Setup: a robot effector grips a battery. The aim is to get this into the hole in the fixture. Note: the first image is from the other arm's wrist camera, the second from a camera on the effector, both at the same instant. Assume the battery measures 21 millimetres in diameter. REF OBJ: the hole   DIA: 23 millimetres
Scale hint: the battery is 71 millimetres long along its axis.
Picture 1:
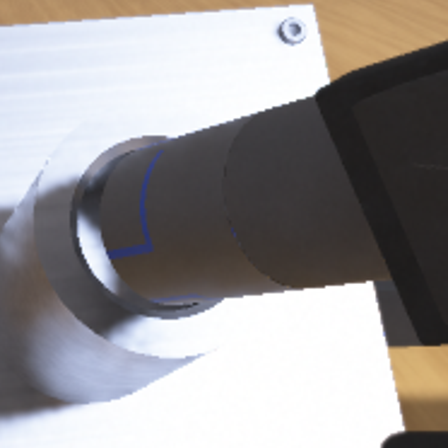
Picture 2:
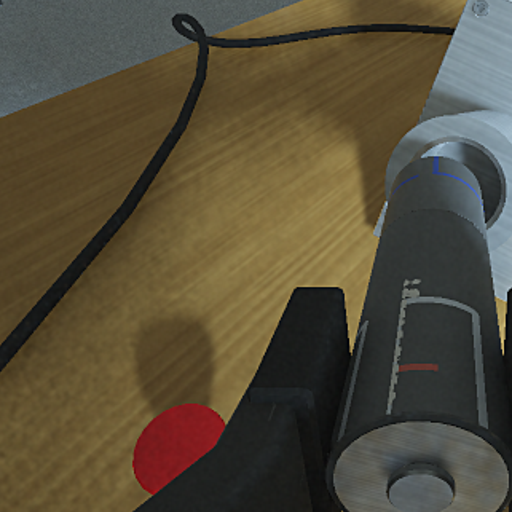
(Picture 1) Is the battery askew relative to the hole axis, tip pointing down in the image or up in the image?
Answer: Up

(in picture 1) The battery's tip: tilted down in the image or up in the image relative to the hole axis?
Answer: Up

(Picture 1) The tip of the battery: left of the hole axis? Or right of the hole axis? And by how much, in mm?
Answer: Left, 2 mm

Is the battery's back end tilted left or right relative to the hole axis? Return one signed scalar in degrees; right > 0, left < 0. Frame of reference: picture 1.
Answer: +19

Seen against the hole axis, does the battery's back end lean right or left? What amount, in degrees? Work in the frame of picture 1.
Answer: Right, 19°

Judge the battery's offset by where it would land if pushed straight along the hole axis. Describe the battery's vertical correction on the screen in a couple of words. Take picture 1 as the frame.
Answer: Move it up
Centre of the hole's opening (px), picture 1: [162, 225]
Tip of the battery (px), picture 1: [166, 224]
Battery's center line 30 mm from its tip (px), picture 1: [323, 191]
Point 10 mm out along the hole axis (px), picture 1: [184, 205]
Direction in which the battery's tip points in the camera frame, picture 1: [-0.44, 0.15, 0.89]
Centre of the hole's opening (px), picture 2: [454, 189]
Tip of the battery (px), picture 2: [435, 197]
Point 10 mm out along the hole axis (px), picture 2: [444, 196]
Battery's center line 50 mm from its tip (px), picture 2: [428, 351]
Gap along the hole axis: 8 mm
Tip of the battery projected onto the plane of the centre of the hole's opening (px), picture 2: [443, 191]
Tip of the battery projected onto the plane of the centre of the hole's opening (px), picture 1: [150, 239]
